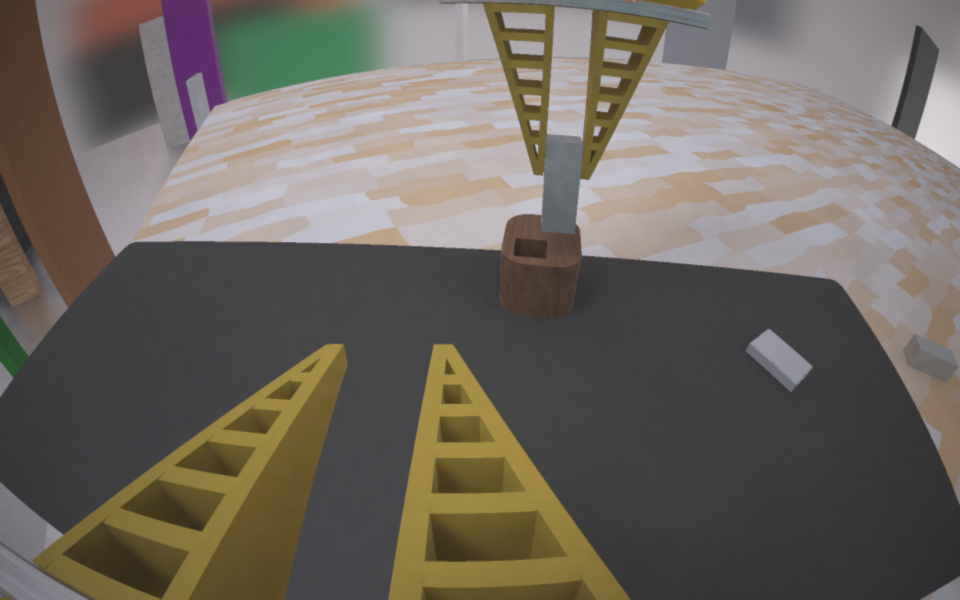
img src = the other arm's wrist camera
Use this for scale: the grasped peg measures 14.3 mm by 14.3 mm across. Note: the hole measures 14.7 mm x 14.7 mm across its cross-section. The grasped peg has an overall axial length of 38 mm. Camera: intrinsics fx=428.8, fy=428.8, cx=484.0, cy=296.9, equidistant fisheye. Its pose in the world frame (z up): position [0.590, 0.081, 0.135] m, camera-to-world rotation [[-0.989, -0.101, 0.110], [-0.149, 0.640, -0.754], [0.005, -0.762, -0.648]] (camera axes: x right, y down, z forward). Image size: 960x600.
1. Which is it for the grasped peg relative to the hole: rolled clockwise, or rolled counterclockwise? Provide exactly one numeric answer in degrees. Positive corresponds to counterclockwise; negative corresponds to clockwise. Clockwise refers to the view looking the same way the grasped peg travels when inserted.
1

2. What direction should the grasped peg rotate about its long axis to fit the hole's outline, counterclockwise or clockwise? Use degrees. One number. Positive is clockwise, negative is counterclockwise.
1

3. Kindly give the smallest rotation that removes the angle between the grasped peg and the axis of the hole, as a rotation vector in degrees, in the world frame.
[-7, -1, 0]

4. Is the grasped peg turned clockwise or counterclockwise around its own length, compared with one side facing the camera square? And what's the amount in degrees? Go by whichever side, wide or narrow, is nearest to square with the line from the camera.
3° counterclockwise

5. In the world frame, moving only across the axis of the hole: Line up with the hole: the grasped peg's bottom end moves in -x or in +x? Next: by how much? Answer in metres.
0.0109 m +x

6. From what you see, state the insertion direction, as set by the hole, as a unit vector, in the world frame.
[0.00, 0.00, -1.00]

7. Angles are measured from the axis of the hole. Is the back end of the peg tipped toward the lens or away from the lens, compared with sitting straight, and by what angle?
Away from the lens, 7°

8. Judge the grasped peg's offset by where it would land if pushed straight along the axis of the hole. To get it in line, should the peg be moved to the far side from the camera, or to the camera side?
To the camera side, 2.1 mm.

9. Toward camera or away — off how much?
2.1 mm away from the camera.

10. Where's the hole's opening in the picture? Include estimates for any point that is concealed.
(530, 248)

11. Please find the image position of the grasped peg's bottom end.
(557, 225)

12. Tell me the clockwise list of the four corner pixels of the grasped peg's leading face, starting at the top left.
(541, 218), (572, 220), (574, 233), (540, 231)

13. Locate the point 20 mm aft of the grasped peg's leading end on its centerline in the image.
(560, 181)

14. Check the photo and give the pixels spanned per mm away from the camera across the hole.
1.2

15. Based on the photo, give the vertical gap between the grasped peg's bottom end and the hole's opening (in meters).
0.0116

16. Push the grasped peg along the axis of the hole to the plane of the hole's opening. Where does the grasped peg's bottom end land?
(554, 248)

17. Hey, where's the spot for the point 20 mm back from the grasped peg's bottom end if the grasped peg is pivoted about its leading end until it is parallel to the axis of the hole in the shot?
(562, 184)

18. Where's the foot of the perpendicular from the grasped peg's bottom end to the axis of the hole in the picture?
(532, 225)
